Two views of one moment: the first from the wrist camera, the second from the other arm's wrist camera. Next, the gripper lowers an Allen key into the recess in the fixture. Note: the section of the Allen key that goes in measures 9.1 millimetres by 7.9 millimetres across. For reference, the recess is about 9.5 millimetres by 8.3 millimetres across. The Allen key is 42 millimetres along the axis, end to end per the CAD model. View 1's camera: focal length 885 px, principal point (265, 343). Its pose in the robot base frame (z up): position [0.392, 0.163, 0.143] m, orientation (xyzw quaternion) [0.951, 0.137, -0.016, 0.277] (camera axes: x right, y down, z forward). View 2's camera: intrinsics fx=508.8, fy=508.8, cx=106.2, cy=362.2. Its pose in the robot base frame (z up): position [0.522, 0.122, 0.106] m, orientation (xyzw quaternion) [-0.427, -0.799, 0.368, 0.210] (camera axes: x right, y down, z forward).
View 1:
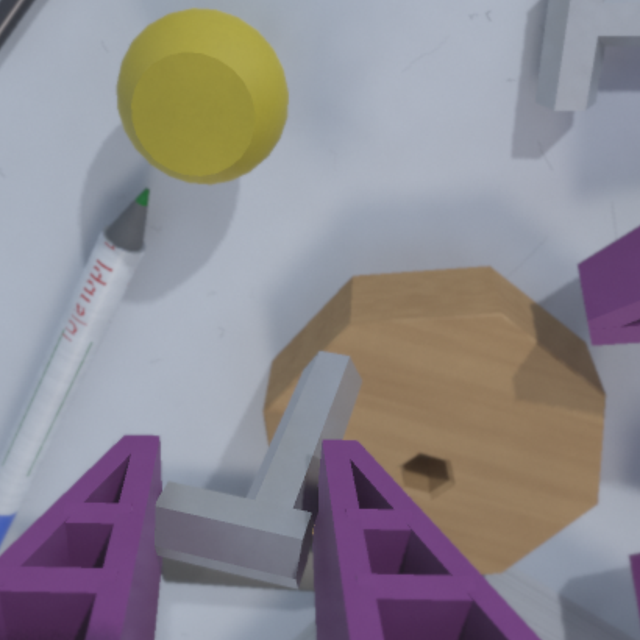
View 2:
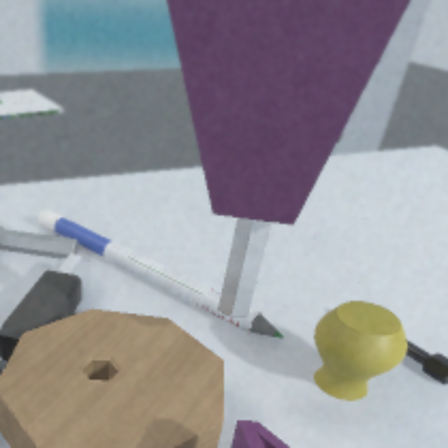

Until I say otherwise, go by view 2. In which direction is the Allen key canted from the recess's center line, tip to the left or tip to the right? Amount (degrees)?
Left, 2°
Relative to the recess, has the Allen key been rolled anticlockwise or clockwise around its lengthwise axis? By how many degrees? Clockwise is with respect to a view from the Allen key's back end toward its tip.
Anticlockwise, 13°
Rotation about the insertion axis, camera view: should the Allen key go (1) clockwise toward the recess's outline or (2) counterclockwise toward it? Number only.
1
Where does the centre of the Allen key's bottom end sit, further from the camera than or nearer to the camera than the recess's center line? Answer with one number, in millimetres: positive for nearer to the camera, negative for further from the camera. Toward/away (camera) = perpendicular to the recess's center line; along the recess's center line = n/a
-12.1
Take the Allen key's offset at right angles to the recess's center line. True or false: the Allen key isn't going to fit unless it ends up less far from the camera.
True
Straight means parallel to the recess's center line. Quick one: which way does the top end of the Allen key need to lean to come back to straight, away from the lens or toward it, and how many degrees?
Toward the lens, 9°
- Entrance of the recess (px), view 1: (425, 476)
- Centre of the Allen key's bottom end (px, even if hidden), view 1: (333, 373)
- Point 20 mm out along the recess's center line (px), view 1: (430, 557)
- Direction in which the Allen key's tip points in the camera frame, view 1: [0.27, -0.50, 0.82]
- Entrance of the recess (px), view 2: (100, 367)
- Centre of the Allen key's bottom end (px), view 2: (233, 312)
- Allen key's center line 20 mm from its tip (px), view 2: (250, 237)
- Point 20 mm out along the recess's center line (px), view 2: (101, 305)
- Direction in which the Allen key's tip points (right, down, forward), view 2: [-0.08, 0.85, 0.51]
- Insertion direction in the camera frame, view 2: [-0.02, 0.77, 0.64]
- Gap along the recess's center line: 14.4 mm
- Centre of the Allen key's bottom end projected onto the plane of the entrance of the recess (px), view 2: (224, 354)
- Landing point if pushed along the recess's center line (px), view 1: (337, 325)
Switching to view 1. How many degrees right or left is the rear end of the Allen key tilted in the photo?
10° left.
